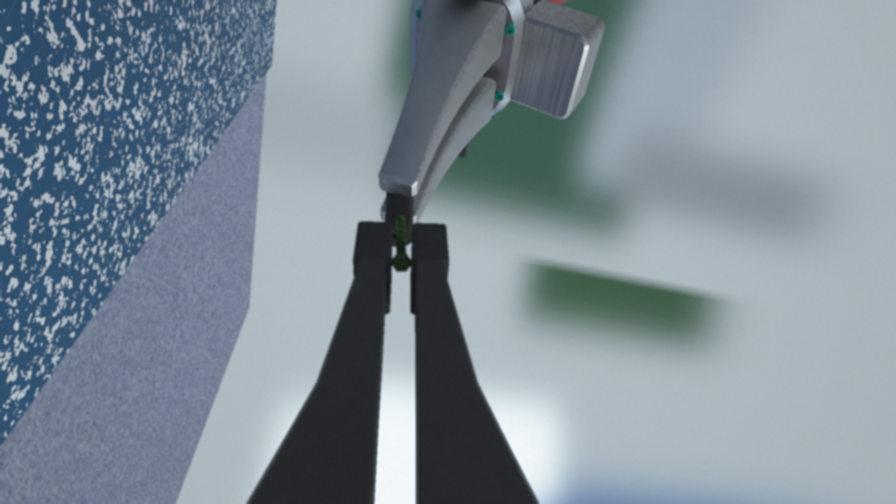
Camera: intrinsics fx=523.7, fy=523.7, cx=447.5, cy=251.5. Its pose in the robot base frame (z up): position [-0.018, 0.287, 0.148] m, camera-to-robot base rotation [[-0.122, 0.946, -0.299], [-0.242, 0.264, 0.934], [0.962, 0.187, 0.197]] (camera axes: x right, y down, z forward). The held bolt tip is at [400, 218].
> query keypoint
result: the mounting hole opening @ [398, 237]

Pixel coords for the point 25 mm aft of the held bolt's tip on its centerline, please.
[401, 264]
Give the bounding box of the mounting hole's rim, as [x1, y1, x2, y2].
[392, 233, 404, 242]
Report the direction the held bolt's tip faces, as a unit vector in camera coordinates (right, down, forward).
[-0.09, -0.56, 0.83]
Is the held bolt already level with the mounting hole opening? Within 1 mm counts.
Yes
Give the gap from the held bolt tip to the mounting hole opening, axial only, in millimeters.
1 mm
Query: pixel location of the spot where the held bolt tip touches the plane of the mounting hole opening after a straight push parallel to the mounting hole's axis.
[400, 217]
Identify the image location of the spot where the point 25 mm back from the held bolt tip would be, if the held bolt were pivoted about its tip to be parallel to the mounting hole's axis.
[398, 278]
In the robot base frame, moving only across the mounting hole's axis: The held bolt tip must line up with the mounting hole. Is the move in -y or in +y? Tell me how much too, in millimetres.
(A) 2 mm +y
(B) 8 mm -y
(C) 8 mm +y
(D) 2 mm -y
C
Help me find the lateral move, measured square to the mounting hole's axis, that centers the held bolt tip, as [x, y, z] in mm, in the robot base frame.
[4.2, 8.0, 1.3]
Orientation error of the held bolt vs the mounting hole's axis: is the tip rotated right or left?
Left
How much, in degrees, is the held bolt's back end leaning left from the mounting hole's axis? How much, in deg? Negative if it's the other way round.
-1.6
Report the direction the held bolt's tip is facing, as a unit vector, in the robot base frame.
[-0.76, 0.65, -0.03]
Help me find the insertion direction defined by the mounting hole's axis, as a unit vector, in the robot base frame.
[-0.88, 0.47, -0.04]
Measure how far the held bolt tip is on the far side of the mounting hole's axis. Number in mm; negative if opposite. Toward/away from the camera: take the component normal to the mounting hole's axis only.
-9
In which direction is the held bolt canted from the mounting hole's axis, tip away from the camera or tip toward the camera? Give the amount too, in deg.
Away, 12.2°
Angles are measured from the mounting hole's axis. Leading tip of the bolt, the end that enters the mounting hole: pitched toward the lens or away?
Away
